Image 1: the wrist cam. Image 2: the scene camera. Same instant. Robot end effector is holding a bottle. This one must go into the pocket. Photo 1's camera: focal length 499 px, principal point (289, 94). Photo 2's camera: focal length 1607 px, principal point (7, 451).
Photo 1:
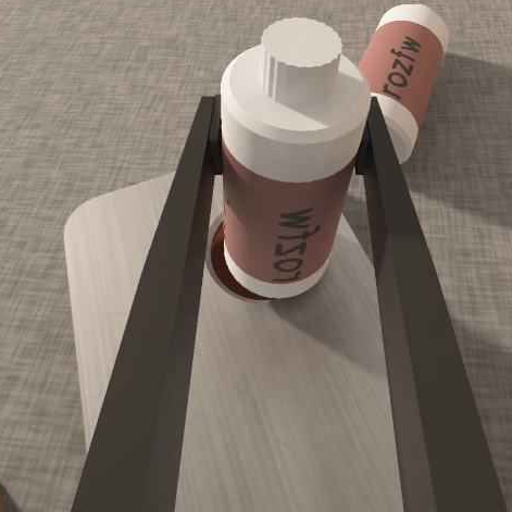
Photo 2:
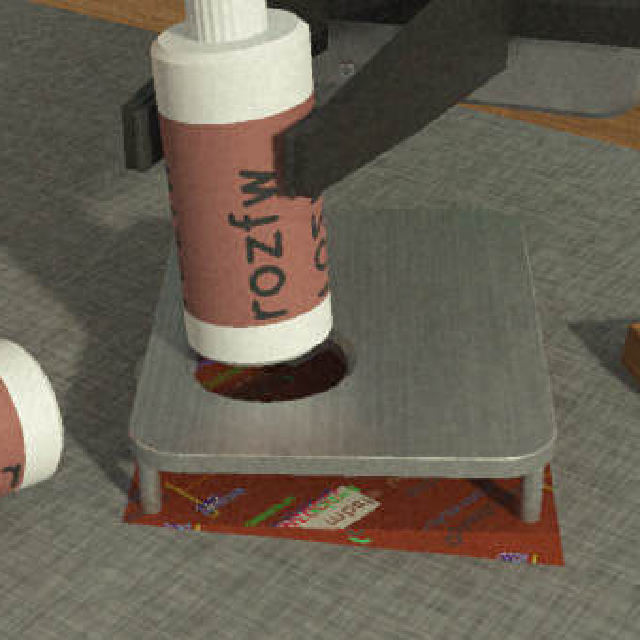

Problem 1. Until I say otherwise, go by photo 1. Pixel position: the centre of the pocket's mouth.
(264, 244)

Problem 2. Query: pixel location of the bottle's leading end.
(276, 249)

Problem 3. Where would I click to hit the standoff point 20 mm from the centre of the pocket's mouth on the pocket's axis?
(262, 213)

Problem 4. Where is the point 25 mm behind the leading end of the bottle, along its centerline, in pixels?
(281, 209)

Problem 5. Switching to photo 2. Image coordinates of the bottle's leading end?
(260, 335)

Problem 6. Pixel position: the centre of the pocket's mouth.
(270, 358)

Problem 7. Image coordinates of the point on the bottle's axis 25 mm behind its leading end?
(250, 246)

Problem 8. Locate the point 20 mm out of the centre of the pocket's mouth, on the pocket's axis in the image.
(268, 287)

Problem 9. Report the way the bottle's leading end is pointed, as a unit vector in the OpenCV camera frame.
[0.17, 0.85, 0.49]

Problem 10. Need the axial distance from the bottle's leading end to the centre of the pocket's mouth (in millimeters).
3.4

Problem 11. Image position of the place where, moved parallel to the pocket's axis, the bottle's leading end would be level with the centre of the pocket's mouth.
(260, 347)

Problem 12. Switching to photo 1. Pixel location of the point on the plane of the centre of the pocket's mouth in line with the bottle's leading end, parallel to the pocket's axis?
(277, 254)

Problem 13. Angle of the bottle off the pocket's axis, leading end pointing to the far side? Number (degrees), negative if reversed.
0

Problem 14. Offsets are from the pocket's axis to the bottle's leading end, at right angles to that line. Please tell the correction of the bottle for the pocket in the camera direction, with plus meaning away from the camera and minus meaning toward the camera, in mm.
+4.3 mm

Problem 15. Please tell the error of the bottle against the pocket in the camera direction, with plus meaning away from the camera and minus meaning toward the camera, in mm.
-4.3 mm

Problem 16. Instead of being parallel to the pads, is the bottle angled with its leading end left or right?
left

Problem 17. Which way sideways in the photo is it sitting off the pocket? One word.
right

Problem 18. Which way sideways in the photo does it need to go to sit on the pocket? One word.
left

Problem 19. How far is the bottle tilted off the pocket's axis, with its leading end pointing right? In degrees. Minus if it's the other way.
-4

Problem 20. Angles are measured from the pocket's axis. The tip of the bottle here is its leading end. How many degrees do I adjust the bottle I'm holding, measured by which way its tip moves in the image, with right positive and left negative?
4°

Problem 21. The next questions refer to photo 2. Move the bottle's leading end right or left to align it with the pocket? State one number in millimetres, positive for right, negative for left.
2.3

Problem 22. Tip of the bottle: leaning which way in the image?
Right

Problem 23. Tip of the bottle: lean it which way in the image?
Left
